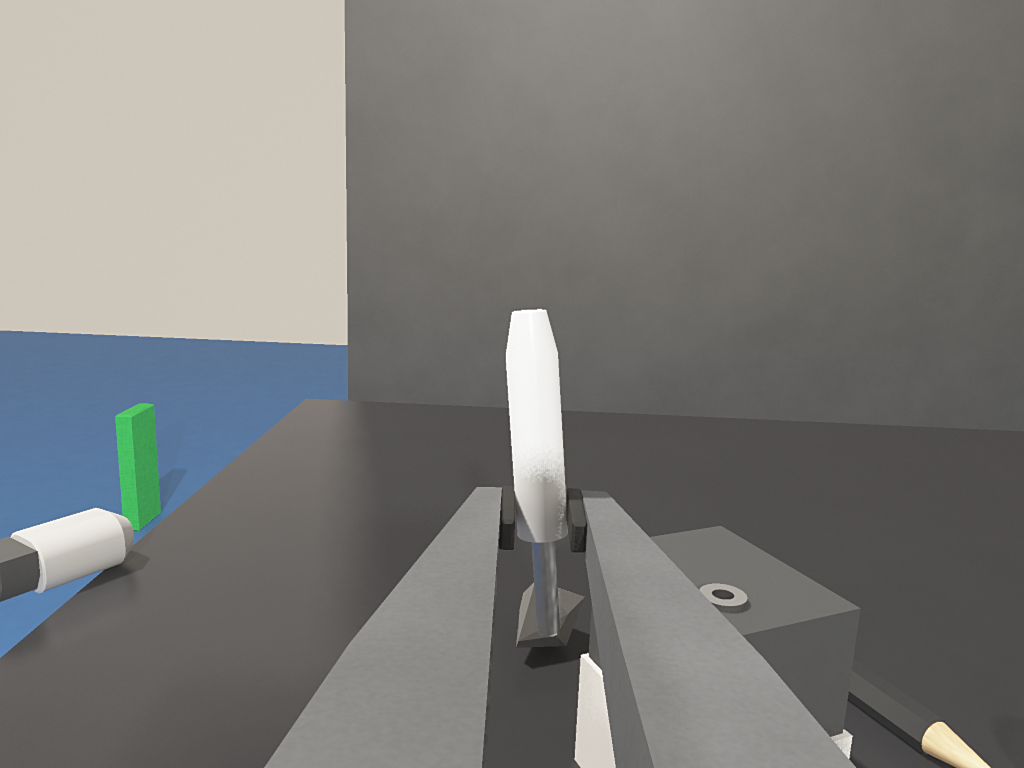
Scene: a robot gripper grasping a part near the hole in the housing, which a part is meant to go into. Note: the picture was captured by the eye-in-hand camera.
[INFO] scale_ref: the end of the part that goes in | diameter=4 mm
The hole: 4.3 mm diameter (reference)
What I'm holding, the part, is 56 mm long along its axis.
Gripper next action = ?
Swing the part's top 6.3° right and 2.7° to the near side, pivoting on its lower end. Shift the part 30.7 mm right and 23.2 mm to the far side. Then slide it straight in.
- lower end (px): [548, 633]
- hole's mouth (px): [723, 594]
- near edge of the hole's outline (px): [723, 599]
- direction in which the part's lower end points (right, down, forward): [0.06, 0.98, 0.16]
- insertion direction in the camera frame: [-0.04, 0.97, 0.23]
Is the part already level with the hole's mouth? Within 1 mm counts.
yes
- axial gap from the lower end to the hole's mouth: 0.3 mm
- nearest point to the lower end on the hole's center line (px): [723, 593]
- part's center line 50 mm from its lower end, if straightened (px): [562, 349]
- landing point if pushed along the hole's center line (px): [548, 634]
